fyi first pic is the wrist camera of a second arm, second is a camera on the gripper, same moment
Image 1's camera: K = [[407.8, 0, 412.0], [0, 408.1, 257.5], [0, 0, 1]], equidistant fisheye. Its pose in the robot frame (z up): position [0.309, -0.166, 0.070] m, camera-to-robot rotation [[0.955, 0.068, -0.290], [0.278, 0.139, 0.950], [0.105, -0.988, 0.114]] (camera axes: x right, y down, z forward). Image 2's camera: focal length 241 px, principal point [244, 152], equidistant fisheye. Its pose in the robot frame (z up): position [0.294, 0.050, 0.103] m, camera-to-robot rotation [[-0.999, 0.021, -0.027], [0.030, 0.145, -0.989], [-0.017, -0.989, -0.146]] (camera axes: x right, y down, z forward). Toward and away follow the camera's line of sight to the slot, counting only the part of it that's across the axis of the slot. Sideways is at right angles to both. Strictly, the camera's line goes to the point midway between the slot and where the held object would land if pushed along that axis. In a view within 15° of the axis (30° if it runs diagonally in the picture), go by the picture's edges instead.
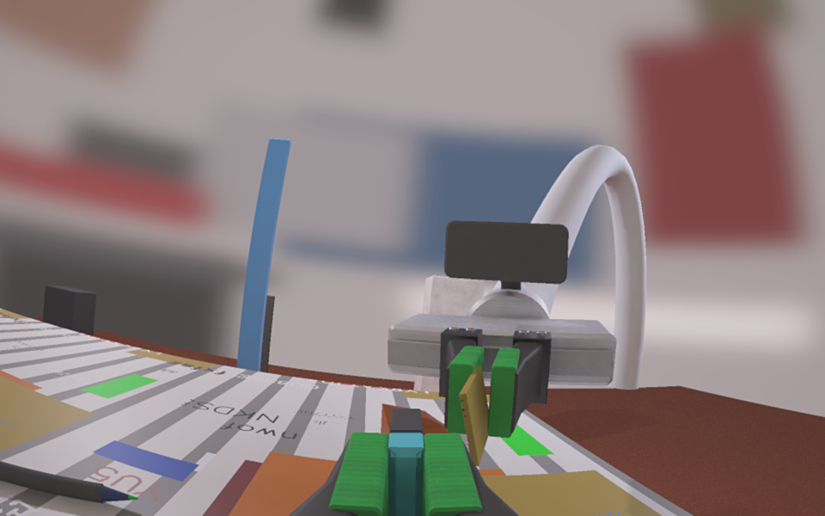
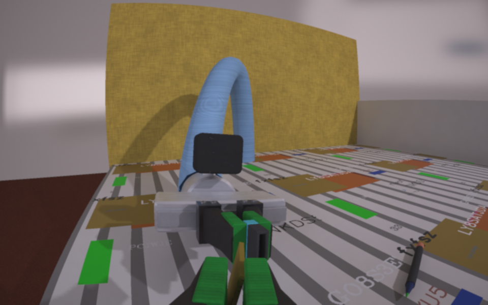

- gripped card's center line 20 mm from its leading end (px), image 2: [235, 285]
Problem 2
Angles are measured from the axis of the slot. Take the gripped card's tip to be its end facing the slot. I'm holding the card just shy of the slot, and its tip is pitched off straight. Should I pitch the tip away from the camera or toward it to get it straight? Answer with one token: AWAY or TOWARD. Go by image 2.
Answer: TOWARD
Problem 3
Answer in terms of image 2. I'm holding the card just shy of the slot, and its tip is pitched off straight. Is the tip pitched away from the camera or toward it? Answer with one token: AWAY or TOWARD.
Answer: AWAY
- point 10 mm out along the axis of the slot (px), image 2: [269, 263]
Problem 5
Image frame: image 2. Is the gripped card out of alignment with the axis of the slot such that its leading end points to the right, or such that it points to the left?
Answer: right
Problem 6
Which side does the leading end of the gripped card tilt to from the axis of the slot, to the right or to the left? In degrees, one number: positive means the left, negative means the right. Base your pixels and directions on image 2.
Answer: -14
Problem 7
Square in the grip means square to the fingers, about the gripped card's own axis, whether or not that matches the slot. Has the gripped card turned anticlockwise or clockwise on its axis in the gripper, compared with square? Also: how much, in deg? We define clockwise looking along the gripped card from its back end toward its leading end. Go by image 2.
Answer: 12 degrees clockwise
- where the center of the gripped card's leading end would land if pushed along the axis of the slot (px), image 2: [229, 255]
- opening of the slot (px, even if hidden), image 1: [405, 457]
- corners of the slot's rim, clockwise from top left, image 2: [259, 234], [266, 234], [263, 275], [257, 276]
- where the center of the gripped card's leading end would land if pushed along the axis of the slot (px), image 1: [474, 447]
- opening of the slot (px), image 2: [261, 255]
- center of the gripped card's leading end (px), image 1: [469, 431]
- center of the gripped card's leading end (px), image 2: [235, 263]
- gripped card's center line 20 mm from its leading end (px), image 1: [479, 408]
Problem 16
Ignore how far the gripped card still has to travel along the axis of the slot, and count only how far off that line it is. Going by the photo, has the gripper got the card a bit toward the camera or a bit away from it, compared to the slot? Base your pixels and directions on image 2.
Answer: A bit toward the camera, 13.2 mm.
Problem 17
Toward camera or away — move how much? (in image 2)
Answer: 13.2 mm away from the camera.
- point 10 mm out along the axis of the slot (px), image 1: [406, 441]
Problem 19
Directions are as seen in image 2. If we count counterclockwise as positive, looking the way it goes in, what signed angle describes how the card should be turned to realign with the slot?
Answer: 12°
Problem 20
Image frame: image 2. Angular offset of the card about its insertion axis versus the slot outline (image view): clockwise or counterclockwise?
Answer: clockwise
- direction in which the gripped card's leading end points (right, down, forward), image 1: [-0.30, 0.00, -0.95]
